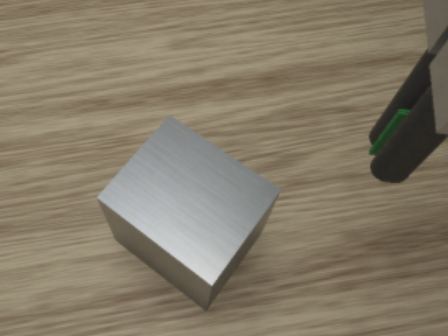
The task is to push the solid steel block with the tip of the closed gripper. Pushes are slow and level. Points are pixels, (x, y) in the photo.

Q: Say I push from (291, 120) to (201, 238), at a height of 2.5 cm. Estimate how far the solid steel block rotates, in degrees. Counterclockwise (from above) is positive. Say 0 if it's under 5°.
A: -40
